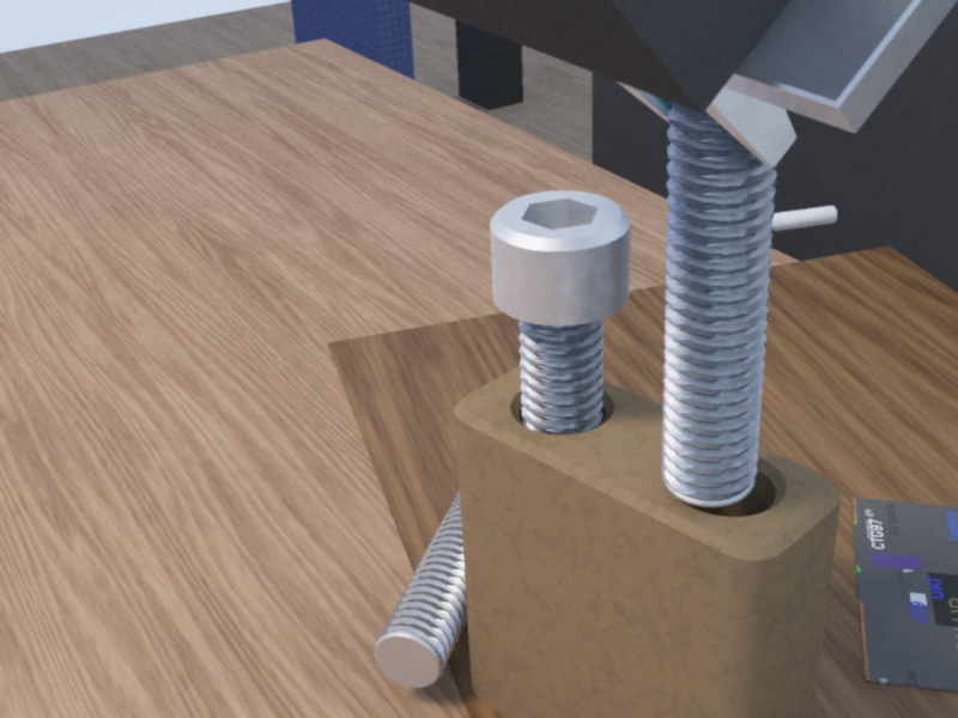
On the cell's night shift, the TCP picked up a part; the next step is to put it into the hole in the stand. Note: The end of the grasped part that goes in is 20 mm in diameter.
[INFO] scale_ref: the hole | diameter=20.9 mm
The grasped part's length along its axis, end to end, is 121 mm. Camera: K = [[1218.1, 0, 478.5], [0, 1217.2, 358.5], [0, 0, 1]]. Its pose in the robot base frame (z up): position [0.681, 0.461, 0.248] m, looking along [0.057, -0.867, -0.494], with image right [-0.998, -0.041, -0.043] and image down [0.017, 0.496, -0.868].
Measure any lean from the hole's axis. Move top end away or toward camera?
away

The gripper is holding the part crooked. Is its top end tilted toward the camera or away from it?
toward

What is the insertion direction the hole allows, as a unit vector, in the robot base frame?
[0.00, 0.00, -1.00]

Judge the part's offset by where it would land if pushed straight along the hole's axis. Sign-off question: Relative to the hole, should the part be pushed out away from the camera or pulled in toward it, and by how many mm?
Out away from the camera, 3.8 mm

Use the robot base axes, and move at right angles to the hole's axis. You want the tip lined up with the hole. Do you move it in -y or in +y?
-y

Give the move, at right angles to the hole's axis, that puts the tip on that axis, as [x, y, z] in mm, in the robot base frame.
[-4.6, -3.1, 0.0]

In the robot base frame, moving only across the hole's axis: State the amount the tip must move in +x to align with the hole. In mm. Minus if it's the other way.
-4.6

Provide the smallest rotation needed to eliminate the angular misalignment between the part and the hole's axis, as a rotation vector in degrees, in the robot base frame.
[5, -2, 0]

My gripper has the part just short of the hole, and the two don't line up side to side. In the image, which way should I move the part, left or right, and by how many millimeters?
Right, 4.0 mm

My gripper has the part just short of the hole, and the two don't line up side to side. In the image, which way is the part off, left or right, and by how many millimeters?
Left, 4.0 mm

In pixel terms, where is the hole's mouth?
(727, 481)

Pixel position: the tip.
(708, 479)

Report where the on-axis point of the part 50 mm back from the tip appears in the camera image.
(717, 276)

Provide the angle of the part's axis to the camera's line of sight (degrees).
50°

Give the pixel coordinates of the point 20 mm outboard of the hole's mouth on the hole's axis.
(732, 403)

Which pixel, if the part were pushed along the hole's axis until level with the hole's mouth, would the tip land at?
(707, 490)

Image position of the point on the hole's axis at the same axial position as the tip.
(728, 470)
